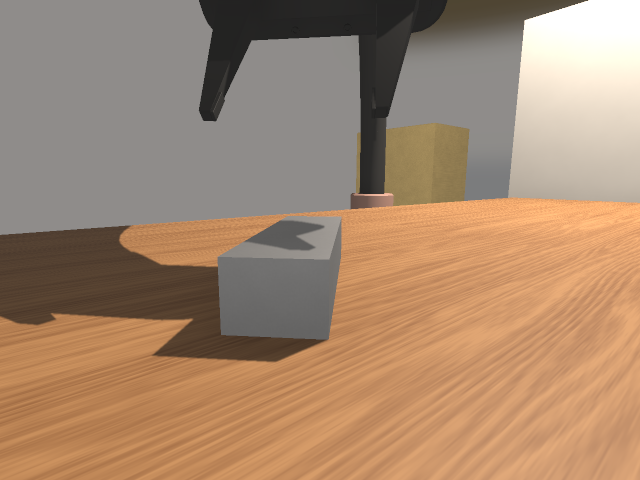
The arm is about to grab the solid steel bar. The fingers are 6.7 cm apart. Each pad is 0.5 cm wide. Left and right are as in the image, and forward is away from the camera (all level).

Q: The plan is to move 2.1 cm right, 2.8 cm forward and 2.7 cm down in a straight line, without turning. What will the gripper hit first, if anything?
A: Nothing
